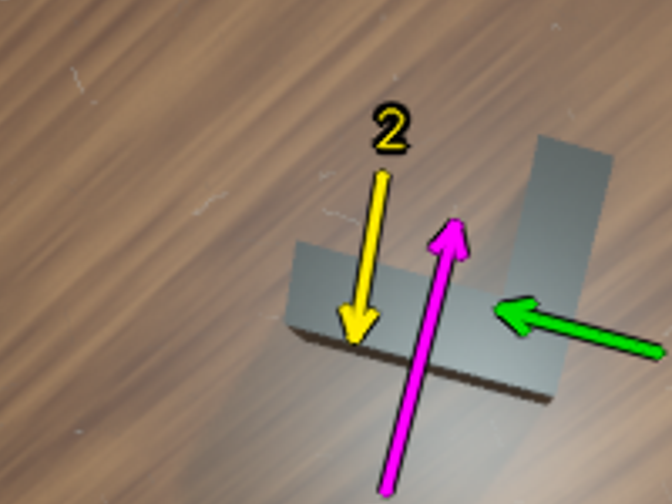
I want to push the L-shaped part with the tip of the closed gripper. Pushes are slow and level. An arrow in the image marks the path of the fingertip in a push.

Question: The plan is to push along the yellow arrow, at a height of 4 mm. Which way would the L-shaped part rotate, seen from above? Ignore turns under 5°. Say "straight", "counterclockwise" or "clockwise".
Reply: counterclockwise
